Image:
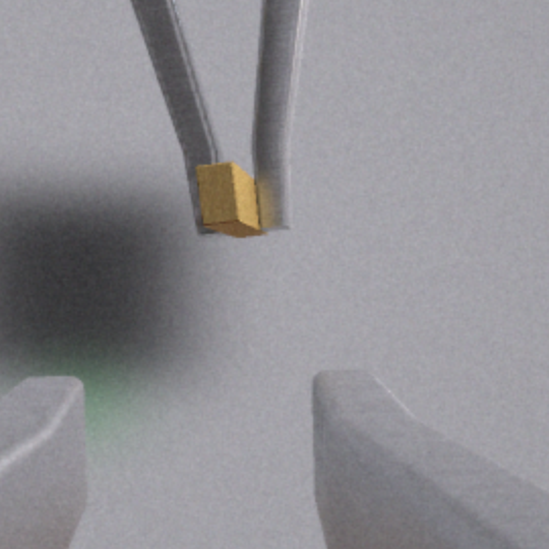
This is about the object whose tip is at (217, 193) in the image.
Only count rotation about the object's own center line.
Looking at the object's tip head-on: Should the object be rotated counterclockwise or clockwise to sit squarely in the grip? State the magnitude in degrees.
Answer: 2° clockwise
